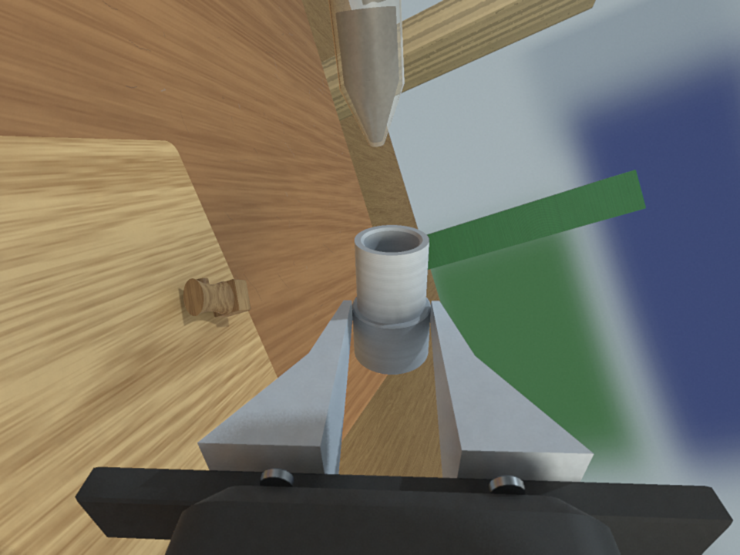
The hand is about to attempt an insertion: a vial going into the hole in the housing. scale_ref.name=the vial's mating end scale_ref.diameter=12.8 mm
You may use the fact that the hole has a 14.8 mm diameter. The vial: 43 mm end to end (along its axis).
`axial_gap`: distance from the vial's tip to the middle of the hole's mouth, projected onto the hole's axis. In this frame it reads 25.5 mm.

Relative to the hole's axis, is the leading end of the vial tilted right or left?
right
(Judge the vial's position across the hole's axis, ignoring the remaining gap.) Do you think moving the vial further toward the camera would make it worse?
Yes
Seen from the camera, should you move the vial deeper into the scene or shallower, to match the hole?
Deeper
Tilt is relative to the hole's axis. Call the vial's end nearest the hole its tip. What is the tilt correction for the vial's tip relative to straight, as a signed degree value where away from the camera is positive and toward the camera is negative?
-7°
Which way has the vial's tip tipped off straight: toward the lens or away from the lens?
Away from the lens, by 7°.
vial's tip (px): (376, 144)
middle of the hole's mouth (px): (391, 239)
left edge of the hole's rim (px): (363, 239)
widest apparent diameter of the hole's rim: 56 px
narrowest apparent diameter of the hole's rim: 23 px
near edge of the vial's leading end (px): (376, 146)
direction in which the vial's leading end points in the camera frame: [0.09, 0.80, 0.59]
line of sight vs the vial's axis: 72 deg
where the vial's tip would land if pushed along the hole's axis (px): (377, 251)
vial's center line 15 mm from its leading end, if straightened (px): (375, 65)
